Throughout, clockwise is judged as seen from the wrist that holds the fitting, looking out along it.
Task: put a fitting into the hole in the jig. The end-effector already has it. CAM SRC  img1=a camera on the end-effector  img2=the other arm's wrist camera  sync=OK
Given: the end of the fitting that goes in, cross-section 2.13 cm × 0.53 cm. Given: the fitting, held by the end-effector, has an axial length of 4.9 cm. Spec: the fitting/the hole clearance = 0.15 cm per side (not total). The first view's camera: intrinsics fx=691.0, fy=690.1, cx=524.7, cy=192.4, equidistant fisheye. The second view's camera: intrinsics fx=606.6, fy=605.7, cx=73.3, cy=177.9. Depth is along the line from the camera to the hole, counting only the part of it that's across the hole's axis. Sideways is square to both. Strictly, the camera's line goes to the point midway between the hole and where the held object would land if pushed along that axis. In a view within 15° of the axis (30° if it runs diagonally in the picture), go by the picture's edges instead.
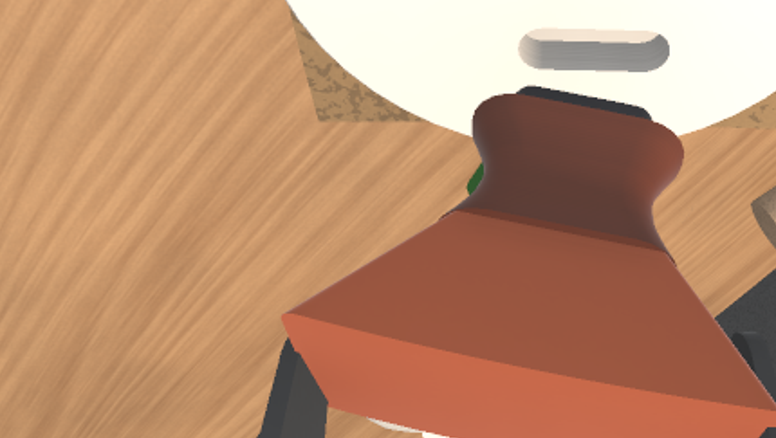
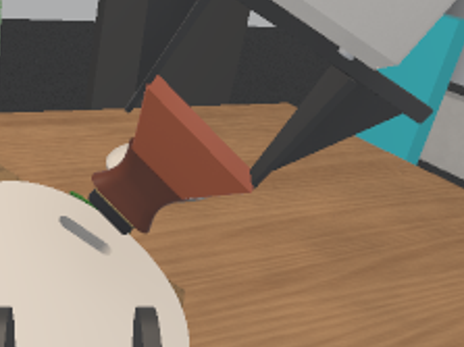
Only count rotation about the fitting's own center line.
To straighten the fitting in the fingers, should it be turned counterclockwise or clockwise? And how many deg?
5° counterclockwise
